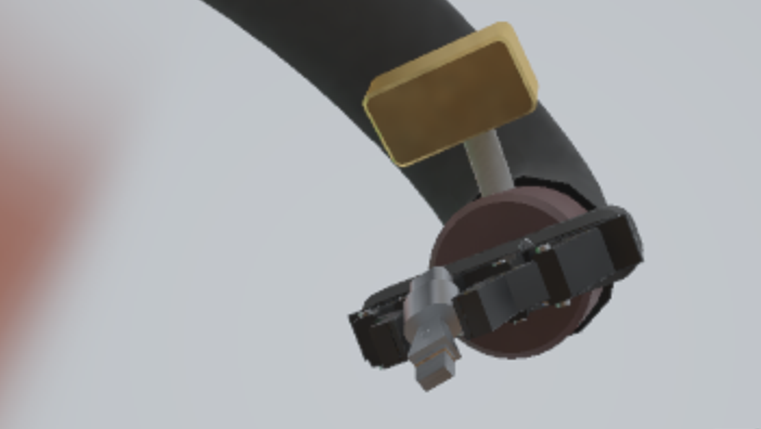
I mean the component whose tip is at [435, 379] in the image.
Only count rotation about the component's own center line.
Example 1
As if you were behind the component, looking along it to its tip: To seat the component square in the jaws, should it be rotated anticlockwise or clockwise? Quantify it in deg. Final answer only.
8° anticlockwise

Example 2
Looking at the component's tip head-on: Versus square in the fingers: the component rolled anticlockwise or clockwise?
Anticlockwise

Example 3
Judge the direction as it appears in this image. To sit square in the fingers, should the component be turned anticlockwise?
No
